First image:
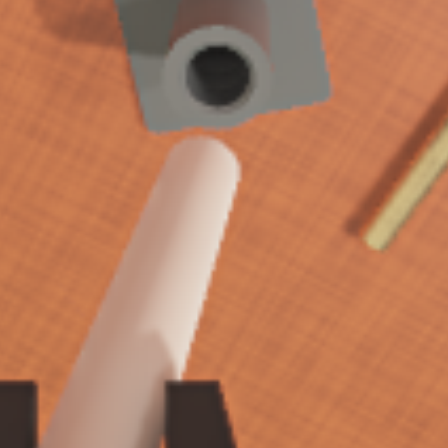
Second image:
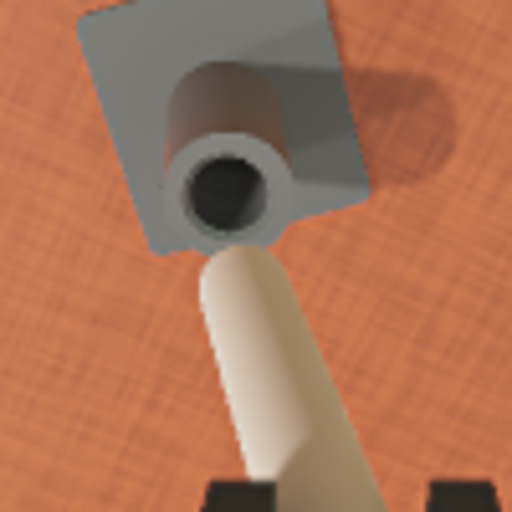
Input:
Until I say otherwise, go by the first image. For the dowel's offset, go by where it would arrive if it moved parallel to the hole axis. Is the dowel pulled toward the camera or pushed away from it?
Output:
pushed

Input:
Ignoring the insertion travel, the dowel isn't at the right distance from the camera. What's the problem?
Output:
It's too far from the camera.

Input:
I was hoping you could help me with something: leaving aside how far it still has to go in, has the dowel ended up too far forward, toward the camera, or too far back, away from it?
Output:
back

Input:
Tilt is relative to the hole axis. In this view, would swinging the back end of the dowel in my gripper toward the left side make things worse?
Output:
Yes
